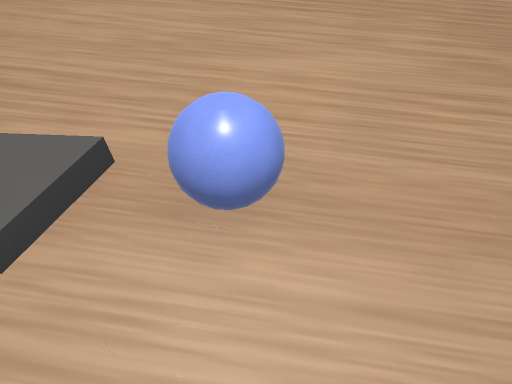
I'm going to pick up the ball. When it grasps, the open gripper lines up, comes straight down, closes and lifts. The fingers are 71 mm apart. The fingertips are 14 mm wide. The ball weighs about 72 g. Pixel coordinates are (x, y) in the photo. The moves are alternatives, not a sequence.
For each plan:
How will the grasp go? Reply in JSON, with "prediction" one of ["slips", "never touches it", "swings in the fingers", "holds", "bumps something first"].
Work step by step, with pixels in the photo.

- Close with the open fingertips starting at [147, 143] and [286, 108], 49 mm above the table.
Way in: clear.
The fingers overlap it by 12 mm from their tips.
They meet a corner or a slope.
That's too steep for friction to hold.
Answer: {"prediction": "slips"}

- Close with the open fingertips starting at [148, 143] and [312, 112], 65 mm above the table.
Way in: clear.
Between the pads: nothing. They close 7 mm short of it.
Answer: {"prediction": "never touches it"}
